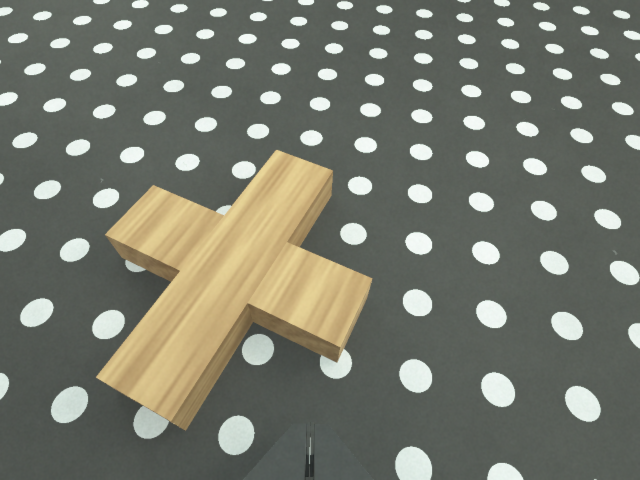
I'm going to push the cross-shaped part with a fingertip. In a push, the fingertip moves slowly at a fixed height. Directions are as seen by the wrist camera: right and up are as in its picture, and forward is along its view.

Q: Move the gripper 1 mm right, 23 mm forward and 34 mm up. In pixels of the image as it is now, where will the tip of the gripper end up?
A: (314, 305)

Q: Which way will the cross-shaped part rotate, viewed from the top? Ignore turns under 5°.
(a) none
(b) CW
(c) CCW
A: c
